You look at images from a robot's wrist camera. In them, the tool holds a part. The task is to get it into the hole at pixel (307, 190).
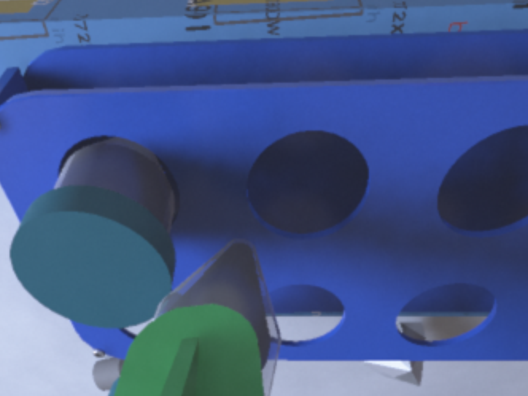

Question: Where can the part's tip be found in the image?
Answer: (241, 249)
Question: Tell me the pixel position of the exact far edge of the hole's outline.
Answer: (304, 239)
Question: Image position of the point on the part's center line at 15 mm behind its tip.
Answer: (228, 294)
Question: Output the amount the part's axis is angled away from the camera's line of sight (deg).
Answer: 46°
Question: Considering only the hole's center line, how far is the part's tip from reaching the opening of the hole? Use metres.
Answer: 0.0126 m
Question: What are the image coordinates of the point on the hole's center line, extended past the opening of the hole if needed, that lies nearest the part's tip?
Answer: (309, 221)
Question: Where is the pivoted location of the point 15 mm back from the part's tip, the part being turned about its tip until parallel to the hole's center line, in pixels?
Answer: (239, 291)
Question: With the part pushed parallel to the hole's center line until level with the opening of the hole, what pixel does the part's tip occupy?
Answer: (243, 218)
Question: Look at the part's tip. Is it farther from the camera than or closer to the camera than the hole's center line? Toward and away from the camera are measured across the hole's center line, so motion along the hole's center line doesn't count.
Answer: Farther
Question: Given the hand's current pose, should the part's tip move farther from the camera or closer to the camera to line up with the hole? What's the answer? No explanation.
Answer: Closer
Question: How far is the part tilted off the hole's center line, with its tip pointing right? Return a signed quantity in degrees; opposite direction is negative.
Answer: 10
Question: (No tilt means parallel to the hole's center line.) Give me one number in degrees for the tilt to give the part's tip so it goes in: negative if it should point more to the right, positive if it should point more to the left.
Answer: +10°
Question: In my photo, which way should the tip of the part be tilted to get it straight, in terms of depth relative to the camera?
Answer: Away from the camera
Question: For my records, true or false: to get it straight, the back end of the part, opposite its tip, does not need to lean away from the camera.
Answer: True
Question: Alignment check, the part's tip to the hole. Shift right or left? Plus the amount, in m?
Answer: Right, 0.0166 m
